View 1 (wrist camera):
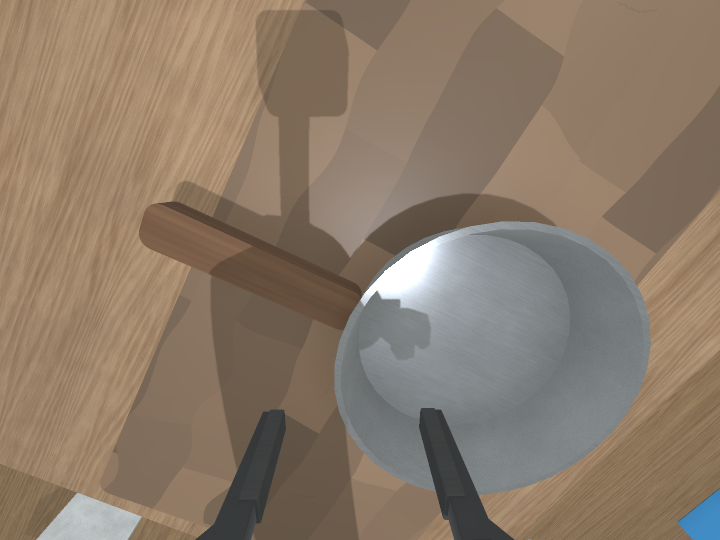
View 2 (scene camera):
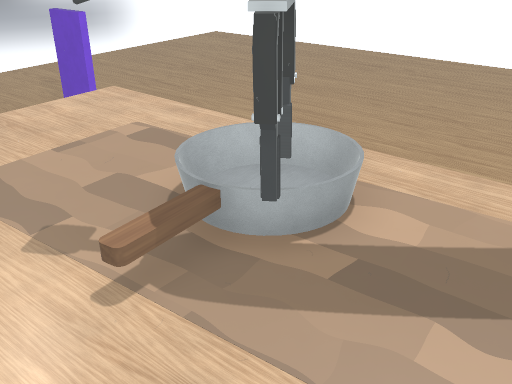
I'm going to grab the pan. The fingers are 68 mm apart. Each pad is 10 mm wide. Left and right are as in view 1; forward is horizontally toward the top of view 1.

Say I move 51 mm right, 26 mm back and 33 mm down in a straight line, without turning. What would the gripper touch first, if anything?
The pan
